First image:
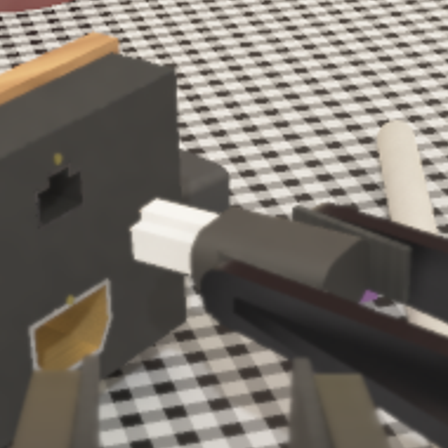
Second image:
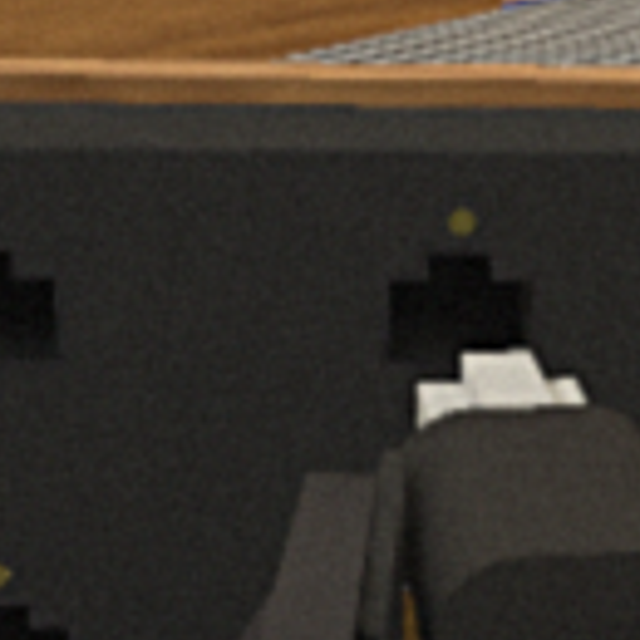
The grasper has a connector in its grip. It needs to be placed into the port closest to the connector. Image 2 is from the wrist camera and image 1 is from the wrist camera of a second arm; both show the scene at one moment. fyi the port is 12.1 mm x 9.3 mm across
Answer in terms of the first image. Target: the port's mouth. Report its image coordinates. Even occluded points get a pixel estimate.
(60, 198)

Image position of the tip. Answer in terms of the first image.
(149, 230)

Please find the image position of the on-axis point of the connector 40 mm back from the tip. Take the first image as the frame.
(335, 279)

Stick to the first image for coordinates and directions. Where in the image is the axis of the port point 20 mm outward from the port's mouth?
(138, 225)

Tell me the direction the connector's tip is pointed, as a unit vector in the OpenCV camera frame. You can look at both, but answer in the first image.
[-0.80, -0.24, 0.54]

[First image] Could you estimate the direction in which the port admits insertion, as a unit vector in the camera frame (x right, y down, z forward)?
[-0.77, -0.29, 0.57]

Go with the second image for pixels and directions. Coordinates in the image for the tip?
(495, 422)

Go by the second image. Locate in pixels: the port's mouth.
(460, 320)

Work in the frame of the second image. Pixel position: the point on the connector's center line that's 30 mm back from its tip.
(555, 574)

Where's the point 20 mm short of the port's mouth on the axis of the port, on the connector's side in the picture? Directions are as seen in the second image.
(471, 399)

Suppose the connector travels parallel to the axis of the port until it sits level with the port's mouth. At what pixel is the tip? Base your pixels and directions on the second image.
(480, 337)

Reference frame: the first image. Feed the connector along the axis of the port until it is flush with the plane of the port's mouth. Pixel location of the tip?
(67, 201)

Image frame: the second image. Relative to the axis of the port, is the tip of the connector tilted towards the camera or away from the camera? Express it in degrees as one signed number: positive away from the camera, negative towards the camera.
1

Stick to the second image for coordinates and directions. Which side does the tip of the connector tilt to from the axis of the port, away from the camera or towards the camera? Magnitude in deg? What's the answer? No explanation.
away, 1 deg

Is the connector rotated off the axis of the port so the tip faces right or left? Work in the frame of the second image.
left

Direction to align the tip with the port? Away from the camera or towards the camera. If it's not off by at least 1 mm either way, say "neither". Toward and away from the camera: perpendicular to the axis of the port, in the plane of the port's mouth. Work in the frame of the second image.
towards

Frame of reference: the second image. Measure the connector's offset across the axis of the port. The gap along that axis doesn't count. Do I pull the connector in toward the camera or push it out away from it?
Pull it in toward the camera, 1.7 mm.

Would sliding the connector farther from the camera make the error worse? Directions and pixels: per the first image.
Yes

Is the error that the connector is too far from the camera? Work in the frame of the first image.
Yes
